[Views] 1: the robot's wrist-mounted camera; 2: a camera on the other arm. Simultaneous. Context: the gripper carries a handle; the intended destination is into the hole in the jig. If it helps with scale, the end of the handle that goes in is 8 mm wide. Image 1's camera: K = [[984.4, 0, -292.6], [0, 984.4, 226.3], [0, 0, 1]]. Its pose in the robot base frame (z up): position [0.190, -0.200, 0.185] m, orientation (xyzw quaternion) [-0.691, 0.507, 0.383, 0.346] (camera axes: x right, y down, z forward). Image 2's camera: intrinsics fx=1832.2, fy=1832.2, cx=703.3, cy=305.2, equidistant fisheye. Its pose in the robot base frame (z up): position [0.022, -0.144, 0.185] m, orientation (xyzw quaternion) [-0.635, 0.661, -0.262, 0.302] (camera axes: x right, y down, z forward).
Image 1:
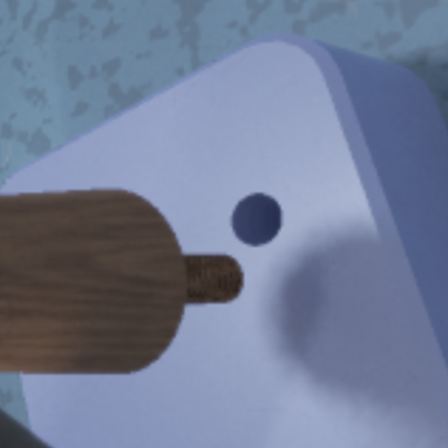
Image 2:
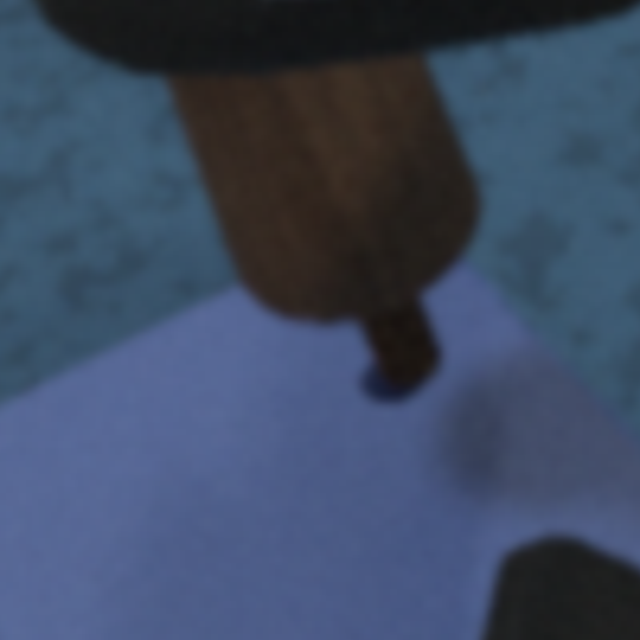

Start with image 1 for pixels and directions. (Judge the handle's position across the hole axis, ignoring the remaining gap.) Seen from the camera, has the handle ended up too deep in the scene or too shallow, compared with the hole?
Too shallow
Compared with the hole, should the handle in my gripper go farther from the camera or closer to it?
It should go farther from the camera.
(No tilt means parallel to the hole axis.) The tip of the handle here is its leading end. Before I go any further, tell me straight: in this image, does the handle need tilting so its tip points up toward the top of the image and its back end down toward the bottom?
No
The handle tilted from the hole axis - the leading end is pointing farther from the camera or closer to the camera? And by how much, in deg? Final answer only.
closer, 5 deg
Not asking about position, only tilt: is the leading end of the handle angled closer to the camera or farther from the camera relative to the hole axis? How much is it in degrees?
closer, 5 deg
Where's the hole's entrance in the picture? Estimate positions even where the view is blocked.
[256, 219]
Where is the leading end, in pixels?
[223, 278]
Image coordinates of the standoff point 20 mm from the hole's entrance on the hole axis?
[176, 207]
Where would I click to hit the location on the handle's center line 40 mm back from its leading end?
[19, 283]
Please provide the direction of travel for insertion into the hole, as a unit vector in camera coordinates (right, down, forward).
[0.88, 0.09, 0.47]
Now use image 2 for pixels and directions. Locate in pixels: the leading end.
[411, 362]
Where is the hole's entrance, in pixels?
[394, 377]
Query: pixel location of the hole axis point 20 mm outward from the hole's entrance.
[363, 255]
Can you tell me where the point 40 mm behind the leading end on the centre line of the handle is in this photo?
[310, 110]
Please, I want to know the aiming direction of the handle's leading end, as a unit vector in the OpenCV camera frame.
[0.14, 0.65, 0.75]
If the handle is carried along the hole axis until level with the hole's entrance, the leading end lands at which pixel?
[428, 431]
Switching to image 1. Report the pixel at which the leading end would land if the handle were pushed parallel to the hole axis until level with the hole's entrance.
[268, 283]
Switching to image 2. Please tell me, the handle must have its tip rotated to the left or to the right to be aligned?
To the left.
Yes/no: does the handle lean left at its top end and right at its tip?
yes
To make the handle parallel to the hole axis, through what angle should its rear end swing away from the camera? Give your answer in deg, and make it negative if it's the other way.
5
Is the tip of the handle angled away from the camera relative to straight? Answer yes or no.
yes
